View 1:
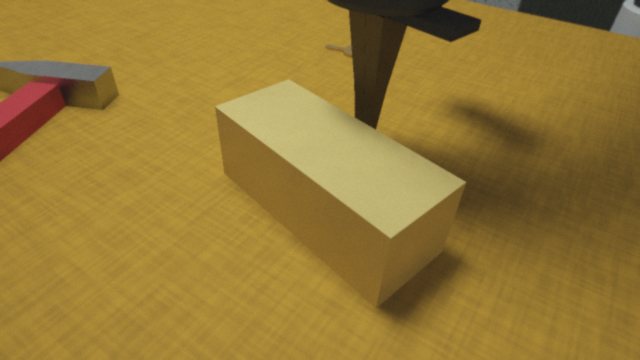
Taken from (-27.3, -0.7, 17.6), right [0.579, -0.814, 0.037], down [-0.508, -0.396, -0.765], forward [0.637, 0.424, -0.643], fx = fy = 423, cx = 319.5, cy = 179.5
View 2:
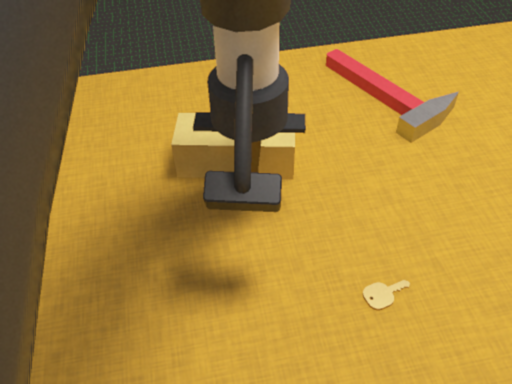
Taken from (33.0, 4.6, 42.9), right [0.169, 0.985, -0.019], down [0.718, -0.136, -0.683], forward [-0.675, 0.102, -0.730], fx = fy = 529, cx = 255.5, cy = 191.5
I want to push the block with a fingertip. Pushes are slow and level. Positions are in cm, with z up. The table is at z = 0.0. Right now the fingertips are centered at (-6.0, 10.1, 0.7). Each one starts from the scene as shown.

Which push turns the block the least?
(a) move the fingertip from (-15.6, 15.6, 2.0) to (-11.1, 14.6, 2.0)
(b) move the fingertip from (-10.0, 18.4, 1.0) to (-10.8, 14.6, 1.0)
(b)

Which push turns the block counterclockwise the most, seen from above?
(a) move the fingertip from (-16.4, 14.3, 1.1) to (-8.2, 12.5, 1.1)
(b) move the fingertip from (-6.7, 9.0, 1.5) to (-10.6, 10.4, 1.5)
(b)
